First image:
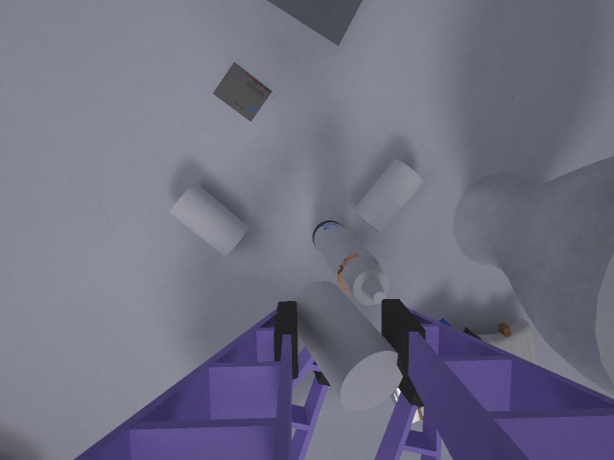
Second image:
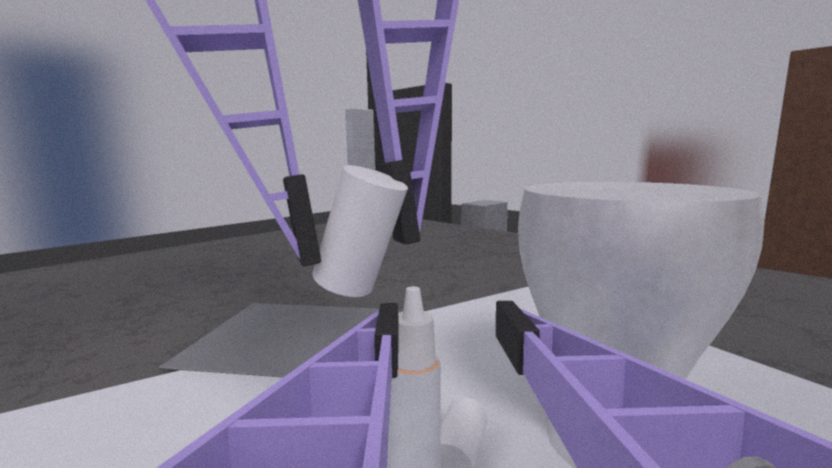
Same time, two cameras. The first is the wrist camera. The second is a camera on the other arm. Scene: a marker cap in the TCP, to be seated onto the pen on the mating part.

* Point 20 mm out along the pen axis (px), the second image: (412, 228)
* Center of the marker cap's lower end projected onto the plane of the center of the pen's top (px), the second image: (343, 297)
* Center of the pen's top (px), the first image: (379, 298)
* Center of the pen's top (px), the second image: (413, 288)

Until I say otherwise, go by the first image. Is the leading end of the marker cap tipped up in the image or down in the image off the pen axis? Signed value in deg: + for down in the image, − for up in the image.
-13

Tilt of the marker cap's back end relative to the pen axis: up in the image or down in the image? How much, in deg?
Down, 13°
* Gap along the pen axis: 5 mm
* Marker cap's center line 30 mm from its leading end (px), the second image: (372, 190)
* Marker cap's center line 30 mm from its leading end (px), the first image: (365, 371)
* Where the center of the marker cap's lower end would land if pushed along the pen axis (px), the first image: (312, 300)
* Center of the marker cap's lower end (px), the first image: (315, 306)
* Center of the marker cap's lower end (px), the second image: (342, 280)

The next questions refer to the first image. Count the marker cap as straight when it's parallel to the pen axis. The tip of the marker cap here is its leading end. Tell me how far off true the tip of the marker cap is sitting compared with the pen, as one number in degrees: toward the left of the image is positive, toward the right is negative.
16°

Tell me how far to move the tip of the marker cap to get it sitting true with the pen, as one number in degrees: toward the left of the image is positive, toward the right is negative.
-16°
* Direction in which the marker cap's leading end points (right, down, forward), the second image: [-0.33, 0.90, 0.29]
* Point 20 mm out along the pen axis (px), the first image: (400, 323)
